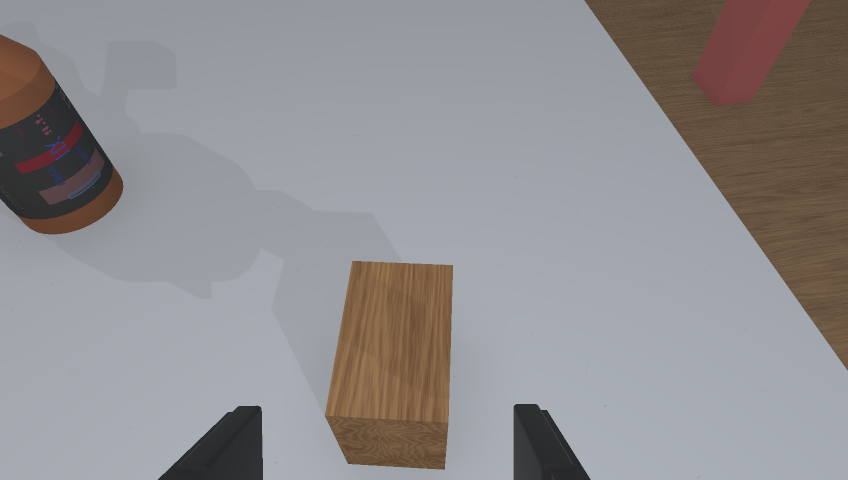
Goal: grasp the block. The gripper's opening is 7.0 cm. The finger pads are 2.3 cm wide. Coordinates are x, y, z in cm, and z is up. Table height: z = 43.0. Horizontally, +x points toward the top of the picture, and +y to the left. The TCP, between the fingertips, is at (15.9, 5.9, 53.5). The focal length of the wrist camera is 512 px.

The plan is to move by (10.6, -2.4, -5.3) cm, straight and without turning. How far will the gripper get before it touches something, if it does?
About 7.0 cm

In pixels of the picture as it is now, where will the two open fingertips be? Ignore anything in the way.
(382, 254) and (526, 253)

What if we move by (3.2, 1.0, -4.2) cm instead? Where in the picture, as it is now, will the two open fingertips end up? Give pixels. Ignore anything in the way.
(282, 394) and (464, 393)
